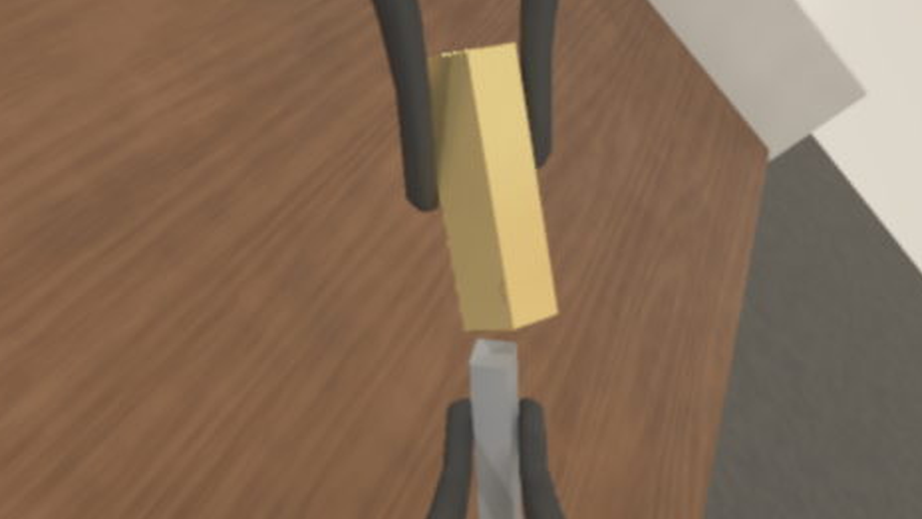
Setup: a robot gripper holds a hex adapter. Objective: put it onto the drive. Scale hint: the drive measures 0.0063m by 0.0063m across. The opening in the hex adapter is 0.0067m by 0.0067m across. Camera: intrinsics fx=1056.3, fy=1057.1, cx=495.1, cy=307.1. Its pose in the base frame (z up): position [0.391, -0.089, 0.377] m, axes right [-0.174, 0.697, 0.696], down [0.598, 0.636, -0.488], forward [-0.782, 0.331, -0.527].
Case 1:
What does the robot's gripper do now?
Tilt the hex adapter's rear end 7 degrees to the right and 23 degrees nearer to the camera, pivoting on its leading end. Twist it 19 degrees clockwise, as seen from its rear end. Shift the hex adapter 2.6 mm to the left and 1.7 mm further from the camera. Then guide it straight on.

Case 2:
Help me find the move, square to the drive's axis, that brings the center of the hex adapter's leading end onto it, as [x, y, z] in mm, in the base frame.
[-1.2, -2.0, -2.1]

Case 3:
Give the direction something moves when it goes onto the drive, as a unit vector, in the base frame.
[0.00, 0.73, -0.68]

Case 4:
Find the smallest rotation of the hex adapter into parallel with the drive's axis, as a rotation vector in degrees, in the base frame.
[-12, 14, 15]

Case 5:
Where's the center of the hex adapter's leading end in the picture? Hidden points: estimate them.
[508, 317]

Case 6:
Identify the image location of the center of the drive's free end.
[493, 353]

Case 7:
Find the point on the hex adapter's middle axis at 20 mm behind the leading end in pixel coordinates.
[486, 183]

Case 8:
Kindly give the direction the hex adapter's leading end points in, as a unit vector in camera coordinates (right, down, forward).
[0.17, 0.96, 0.24]

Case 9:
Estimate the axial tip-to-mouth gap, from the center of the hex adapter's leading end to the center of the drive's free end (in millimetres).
8.2 mm

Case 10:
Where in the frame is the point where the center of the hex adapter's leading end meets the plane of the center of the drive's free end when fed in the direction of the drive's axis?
[510, 360]

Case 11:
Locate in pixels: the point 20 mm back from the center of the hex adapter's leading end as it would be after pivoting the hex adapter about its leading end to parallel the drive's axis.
[505, 201]

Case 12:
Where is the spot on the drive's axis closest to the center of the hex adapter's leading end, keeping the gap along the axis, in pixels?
[491, 311]
